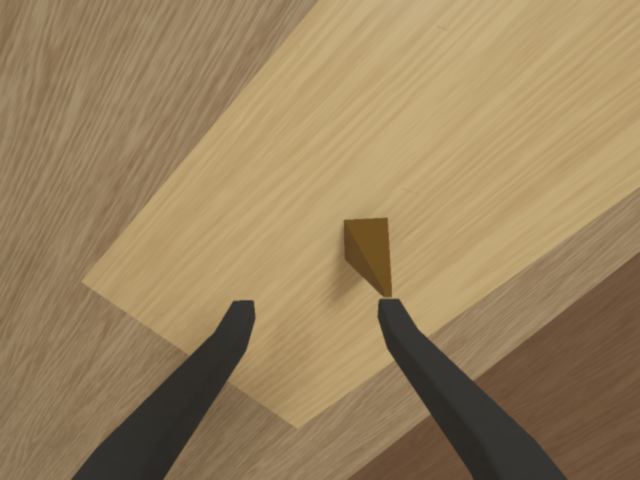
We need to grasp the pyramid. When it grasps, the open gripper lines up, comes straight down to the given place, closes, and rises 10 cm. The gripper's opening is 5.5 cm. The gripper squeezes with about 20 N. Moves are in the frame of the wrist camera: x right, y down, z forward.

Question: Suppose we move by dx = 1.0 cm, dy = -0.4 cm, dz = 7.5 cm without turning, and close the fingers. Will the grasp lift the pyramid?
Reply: No

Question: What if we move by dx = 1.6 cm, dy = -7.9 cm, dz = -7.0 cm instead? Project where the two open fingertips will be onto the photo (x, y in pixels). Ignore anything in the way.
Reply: [258, 24] and [506, 24]

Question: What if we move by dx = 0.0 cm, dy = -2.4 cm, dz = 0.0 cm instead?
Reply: [255, 257] and [377, 256]

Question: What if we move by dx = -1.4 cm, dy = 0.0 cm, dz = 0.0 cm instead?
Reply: [224, 310] and [347, 308]

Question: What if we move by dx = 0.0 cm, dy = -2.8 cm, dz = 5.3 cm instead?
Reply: [273, 245] and [361, 244]

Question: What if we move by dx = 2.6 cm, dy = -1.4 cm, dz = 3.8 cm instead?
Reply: [313, 270] and [410, 269]

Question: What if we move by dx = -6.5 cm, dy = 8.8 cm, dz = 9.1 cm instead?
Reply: [193, 400] and [268, 399]
